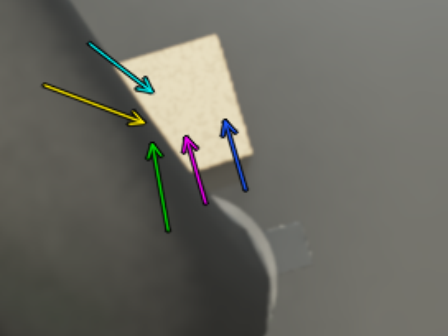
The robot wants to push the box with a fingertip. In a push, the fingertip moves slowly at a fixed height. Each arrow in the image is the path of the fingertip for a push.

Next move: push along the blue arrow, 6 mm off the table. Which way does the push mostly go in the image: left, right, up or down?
up

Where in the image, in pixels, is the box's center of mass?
(177, 112)

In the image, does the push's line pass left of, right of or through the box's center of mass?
Right of it

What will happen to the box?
It slides, and turns counterclockwise by about 15° (seen from above).
